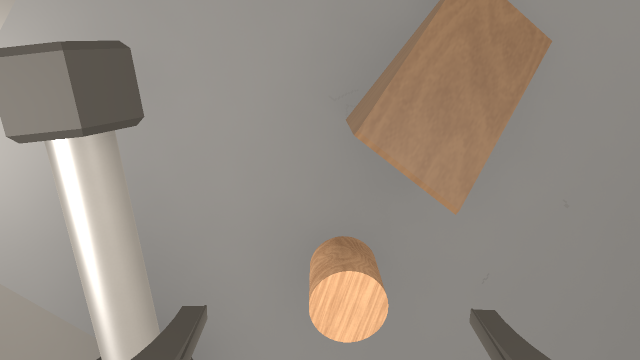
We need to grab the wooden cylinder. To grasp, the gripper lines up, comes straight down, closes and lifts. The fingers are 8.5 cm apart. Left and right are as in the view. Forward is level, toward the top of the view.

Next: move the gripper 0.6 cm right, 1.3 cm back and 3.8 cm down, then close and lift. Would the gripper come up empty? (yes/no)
no

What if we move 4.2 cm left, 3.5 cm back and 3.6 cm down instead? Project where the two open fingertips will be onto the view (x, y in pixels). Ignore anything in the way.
[130, 340] and [333, 342]

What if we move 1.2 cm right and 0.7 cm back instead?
[245, 331] and [504, 334]

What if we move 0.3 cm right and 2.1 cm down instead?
[229, 280] and [459, 284]

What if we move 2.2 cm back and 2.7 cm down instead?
[226, 325] and [442, 327]

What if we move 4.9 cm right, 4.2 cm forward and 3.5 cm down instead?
[354, 162] and [578, 166]

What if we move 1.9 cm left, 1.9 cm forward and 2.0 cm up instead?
[113, 289] and [428, 294]

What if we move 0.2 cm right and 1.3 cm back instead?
[214, 347] and [471, 350]
